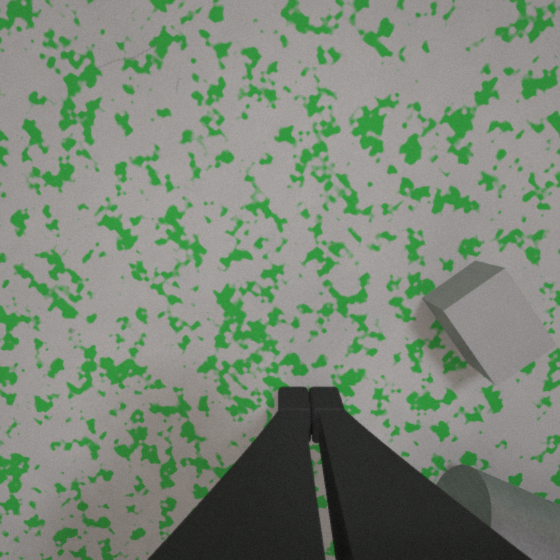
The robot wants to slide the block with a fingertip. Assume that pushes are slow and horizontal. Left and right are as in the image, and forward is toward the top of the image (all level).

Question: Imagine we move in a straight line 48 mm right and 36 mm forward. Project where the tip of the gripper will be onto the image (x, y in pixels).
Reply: (461, 293)

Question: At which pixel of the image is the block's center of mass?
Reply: (485, 320)

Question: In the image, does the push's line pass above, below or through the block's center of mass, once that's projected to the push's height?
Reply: Above it

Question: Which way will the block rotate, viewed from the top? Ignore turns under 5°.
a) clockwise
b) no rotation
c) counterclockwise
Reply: a
